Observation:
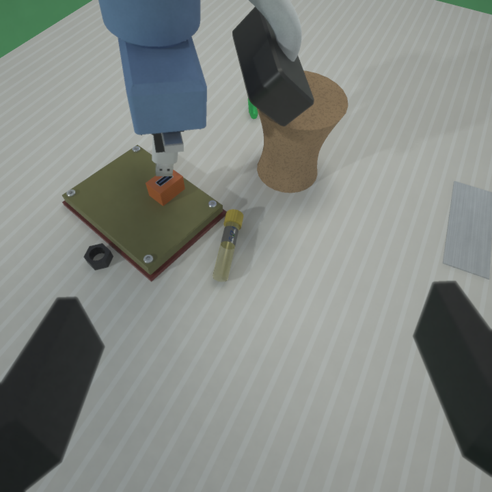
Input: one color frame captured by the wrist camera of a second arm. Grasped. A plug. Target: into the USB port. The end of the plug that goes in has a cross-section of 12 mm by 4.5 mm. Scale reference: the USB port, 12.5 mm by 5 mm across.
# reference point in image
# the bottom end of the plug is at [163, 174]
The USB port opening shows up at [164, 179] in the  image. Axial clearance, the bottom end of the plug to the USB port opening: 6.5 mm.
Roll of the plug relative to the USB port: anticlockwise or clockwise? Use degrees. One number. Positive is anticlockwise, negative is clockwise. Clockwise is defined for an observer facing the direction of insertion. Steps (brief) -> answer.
Across its lower end, its midline runs from [155, 174] to [172, 174]
Matched to the USB port, that would run from [157, 177] to [170, 171]
So it's rolled about 35° clockwise
Final answer: -35
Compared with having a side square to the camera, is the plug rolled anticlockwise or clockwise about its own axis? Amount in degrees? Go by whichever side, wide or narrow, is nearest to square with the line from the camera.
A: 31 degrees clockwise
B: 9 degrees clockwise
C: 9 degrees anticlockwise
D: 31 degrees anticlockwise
C
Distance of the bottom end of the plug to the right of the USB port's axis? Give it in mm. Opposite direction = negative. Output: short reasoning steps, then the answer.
Lower end at [163, 174], USB port at [164, 179]
Gap along the axis ≈ 6.5 mm
Pushed straight in, it lands at [165, 180]
Its miss has a component of 0.6 px to the right
Scale that way ≈ 1.36 px/mm
Offset = 0.6 / 1.36 = 0.4 mm
Final answer: 0.4
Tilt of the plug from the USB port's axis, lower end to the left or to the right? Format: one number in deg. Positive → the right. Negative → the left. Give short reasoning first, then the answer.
Lower end at [163, 174]
10 mm back along its center line: [164, 163]
If it were straight, that would be at [161, 164]
The difference has a component of 3.3 px to the right
At about 1.43 px/mm, that's 3.3 / 1.43 = 2.3 mm
Its rear end leans asin(2.3 / 10) = 13° that way, so its lower end points to the left
Final answer: -13
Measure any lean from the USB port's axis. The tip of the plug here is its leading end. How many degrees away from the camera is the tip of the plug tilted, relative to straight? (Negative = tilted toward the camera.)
-9°
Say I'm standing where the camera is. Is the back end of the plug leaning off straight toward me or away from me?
Away
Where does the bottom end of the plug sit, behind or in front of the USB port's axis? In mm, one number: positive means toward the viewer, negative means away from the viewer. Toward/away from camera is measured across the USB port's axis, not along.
1.2
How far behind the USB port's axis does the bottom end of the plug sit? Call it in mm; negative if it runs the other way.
-1.2
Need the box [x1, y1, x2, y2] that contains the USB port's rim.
[155, 173, 172, 186]
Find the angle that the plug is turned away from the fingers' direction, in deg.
16 degrees
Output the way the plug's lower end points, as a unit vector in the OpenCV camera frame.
[-0.21, 0.68, 0.70]
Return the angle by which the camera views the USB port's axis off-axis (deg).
43 degrees
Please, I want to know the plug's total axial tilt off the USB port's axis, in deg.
16 degrees
